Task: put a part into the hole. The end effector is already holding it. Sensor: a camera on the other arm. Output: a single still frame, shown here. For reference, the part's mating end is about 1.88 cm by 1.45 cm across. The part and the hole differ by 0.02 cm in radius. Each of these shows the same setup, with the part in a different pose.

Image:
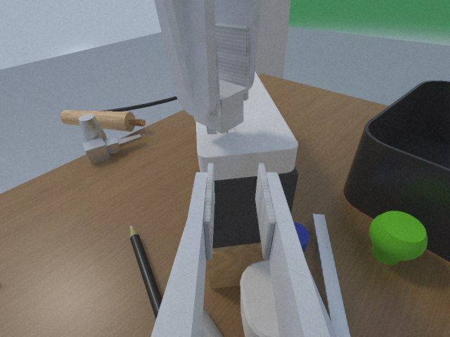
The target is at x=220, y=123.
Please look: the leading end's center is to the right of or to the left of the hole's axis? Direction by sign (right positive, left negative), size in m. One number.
-0.0006
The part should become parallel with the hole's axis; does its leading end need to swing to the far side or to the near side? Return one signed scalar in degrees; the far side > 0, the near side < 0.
0.0

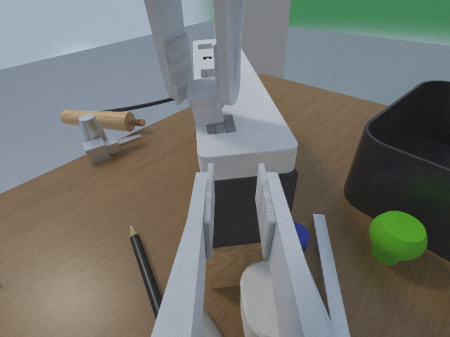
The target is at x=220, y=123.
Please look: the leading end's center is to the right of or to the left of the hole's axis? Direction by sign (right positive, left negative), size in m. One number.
-0.0056
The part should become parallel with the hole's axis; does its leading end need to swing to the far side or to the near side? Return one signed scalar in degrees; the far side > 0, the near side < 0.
-5.4

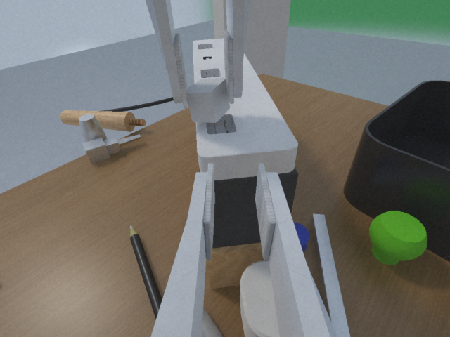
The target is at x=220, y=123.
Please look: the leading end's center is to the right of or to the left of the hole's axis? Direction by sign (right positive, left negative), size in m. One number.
-0.0041
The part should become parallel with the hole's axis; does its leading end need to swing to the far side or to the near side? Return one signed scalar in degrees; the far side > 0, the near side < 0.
4.6
